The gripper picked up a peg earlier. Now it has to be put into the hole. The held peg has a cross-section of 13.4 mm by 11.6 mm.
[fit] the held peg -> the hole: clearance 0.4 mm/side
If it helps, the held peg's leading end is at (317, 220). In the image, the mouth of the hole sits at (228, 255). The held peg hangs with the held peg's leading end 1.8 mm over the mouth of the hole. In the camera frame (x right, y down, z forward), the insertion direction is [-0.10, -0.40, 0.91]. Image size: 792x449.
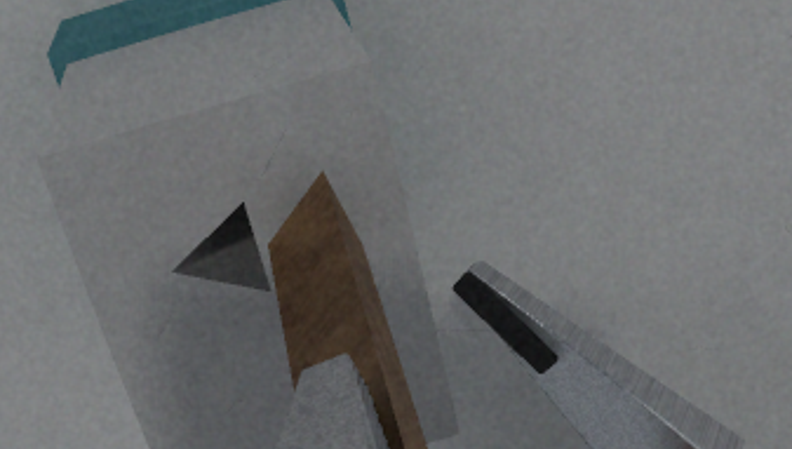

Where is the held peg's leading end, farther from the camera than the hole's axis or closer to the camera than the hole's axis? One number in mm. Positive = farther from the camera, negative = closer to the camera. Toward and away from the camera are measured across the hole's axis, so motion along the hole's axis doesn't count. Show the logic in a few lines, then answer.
Tip at (317, 220), hole at (228, 255)
Gap along the axis ≈ 1.8 mm
Pushed straight in, it lands at (316, 215)
Its miss has a component of 21.3 px closer to the camera
Scale that way ≈ 6.55 px/mm
Offset = 21.3 / 6.55 = 3.3 mm
Answer: -3.3

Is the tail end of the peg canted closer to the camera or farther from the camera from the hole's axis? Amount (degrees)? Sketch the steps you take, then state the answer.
If it were straight, the peg would be seen about 24° from end-on
It's seen about 30° from end-on
Its tail end leans 30 - 24 = 6° farther from the camera, so its tip points closer to the camera
Answer: 6 degrees farther

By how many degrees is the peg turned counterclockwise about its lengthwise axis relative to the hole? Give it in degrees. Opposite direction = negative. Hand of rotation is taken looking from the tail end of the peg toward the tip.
+12

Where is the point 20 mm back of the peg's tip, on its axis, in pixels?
(338, 299)

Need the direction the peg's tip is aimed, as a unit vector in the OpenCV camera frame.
[-0.11, -0.49, 0.87]

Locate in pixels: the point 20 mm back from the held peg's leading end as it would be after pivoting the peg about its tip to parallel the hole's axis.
(338, 285)

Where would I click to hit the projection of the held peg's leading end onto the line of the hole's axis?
(229, 261)
